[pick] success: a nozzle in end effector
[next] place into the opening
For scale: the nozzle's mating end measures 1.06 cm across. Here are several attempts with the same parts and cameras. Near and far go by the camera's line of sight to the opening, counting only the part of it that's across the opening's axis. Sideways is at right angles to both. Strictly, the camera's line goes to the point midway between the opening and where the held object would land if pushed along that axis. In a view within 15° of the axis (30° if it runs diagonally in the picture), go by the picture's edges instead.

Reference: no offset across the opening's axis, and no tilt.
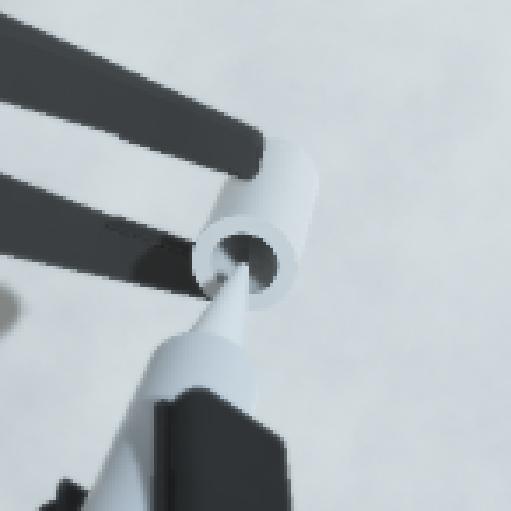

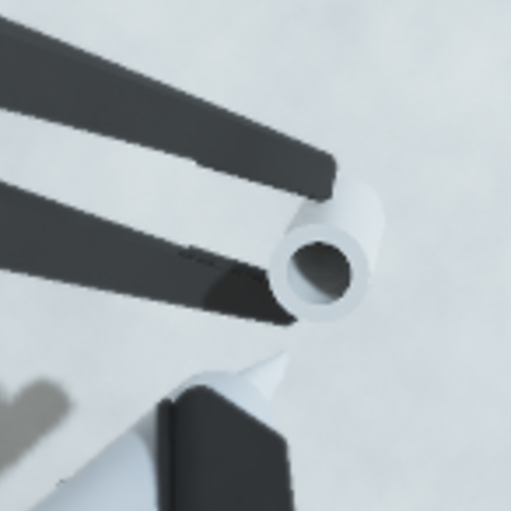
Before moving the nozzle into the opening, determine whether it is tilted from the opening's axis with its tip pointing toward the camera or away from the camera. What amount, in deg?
3 degrees away
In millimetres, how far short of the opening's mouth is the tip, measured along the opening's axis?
9 mm

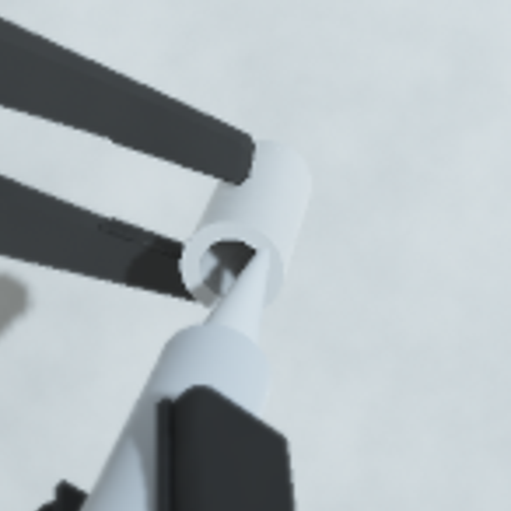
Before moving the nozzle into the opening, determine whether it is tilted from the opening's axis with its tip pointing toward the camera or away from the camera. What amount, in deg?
2 degrees toward
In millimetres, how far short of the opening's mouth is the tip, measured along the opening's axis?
3 mm

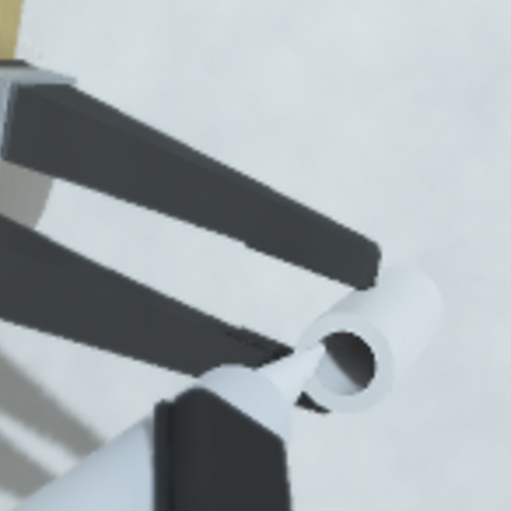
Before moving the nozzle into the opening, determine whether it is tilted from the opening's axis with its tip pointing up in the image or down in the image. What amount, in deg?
0 degrees
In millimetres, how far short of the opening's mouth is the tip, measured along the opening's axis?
4 mm

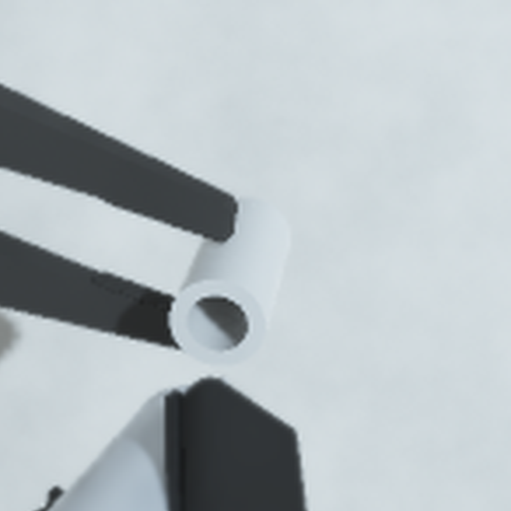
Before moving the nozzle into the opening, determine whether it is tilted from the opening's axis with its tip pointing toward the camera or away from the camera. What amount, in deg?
17 degrees away
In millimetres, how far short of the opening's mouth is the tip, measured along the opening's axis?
14 mm

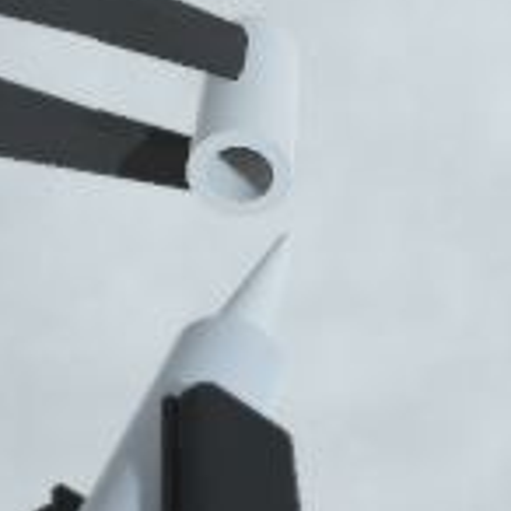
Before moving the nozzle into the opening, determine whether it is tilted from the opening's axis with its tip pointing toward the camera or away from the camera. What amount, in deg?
9 degrees away
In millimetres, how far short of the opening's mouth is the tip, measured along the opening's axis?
9 mm

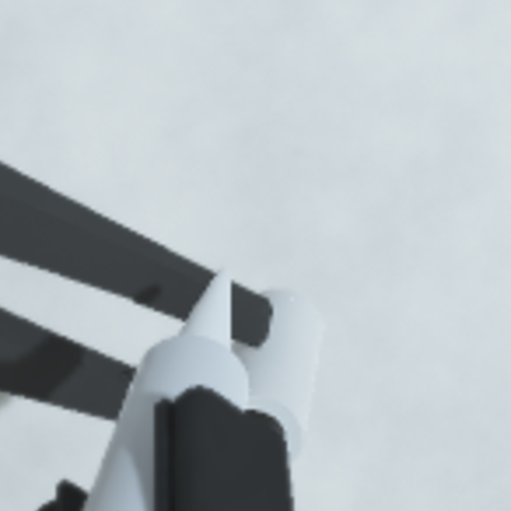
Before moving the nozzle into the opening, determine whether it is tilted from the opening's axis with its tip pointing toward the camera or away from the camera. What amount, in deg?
3 degrees away
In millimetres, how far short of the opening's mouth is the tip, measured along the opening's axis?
0 mm

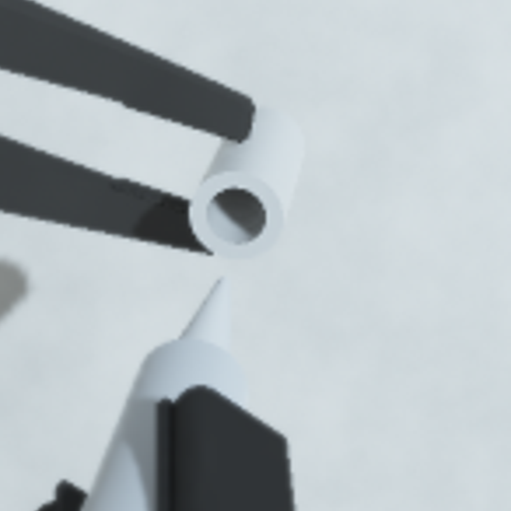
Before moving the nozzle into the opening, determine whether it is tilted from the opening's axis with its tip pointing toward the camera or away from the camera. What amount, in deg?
3 degrees away
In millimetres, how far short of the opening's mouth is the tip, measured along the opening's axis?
24 mm
